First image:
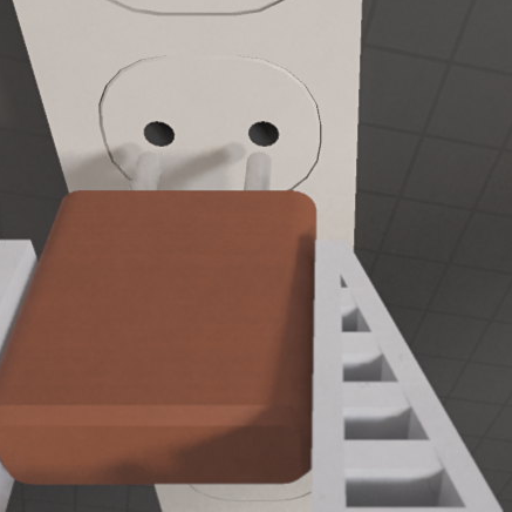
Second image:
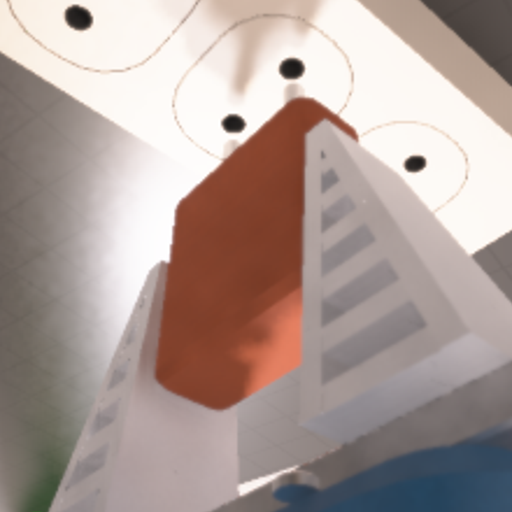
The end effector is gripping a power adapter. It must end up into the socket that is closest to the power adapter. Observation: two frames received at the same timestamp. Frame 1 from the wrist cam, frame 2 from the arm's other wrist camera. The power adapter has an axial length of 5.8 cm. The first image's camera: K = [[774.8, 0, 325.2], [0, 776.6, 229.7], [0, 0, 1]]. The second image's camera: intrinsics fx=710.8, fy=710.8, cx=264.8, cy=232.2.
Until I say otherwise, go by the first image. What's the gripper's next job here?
It's lined up and straight, so slide it straight in.
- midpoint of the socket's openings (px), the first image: (211, 134)
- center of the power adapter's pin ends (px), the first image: (205, 159)
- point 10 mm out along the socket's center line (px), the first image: (205, 168)
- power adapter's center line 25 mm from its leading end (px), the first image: (186, 261)
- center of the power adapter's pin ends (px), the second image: (262, 119)
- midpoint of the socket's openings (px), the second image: (261, 97)
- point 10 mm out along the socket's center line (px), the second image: (261, 126)
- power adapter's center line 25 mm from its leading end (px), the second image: (262, 202)
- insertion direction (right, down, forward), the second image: [0.00, -0.72, 0.69]
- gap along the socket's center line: 7.7 mm
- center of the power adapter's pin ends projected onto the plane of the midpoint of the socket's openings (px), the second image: (262, 96)
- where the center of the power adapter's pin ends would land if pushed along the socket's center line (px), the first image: (210, 133)
